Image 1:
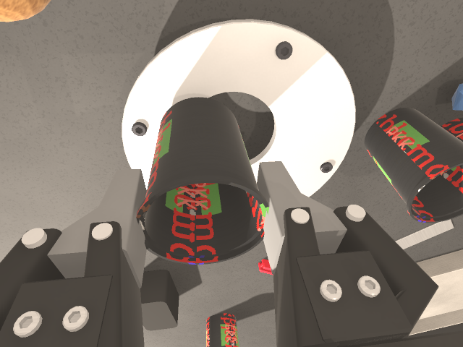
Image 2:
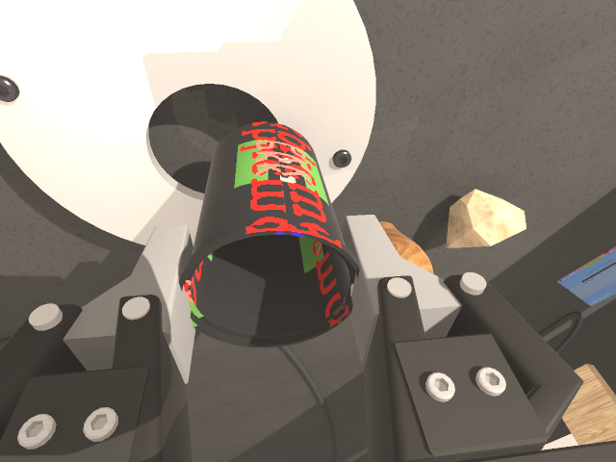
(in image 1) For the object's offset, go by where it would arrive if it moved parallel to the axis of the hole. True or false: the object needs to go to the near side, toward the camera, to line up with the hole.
False
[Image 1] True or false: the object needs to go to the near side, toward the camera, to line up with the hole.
False
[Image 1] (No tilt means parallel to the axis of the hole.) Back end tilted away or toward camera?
away
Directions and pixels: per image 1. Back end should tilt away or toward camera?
toward
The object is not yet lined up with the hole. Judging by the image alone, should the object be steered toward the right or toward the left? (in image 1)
Toward the right
